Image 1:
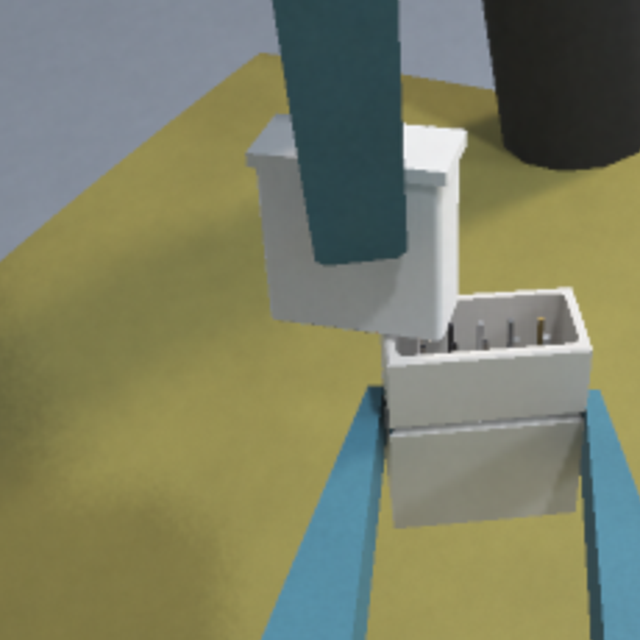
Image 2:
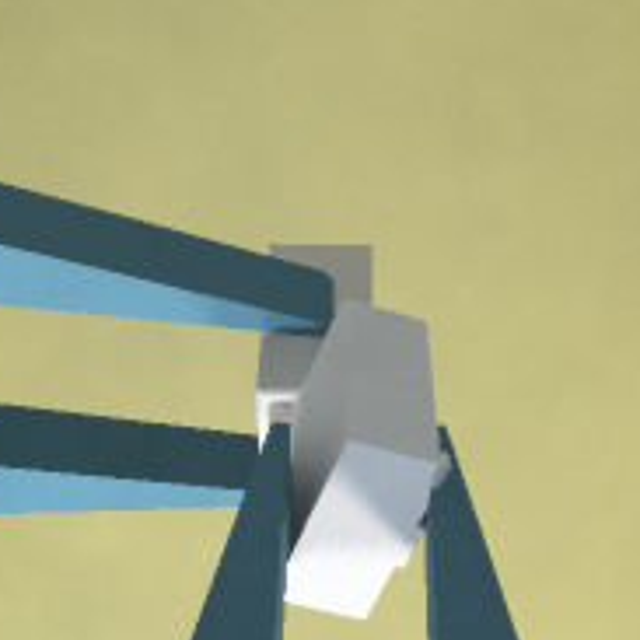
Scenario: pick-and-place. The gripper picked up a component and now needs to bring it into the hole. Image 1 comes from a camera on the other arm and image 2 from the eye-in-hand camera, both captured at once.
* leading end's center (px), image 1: (365, 308)
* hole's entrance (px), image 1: (483, 323)
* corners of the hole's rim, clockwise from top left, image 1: (389, 304), (564, 292), (580, 343), (396, 356)
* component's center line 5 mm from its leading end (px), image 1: (363, 278)
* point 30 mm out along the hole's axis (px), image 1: (488, 127)
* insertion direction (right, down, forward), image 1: [-0.02, 0.74, 0.67]
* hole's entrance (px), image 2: (314, 473)
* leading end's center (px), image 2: (351, 382)
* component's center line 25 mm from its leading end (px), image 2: (356, 530)
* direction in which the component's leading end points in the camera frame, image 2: [-0.03, -0.67, 0.75]
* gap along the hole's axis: 0.05 cm
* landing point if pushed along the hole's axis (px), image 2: (351, 380)
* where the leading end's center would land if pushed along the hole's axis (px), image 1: (365, 311)
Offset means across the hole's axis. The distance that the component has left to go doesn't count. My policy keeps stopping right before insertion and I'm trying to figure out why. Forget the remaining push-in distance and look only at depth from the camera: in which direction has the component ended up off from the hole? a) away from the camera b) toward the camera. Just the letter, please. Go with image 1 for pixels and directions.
a
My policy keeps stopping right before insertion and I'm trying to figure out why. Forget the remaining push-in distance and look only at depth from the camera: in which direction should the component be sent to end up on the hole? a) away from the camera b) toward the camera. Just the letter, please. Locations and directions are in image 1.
b
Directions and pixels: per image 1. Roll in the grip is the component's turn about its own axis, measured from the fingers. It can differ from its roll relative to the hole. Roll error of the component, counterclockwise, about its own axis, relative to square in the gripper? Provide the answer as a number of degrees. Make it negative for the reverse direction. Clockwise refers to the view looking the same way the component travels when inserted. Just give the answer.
-20
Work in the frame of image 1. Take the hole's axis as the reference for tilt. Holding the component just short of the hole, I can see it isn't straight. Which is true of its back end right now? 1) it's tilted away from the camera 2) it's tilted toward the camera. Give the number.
1
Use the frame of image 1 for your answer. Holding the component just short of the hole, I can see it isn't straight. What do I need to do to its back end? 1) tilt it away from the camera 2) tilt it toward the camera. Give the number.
2
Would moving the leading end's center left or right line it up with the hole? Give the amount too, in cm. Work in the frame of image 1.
right, 1.60 cm
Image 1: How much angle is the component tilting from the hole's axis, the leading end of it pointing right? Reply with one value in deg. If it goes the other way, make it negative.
0
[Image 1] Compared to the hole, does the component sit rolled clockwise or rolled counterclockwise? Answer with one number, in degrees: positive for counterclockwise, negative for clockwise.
-20
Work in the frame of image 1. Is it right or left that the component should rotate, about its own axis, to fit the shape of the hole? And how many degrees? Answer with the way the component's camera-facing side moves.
right, 20 degrees
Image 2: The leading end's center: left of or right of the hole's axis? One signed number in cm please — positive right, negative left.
0.42
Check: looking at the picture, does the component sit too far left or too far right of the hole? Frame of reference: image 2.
Too far right
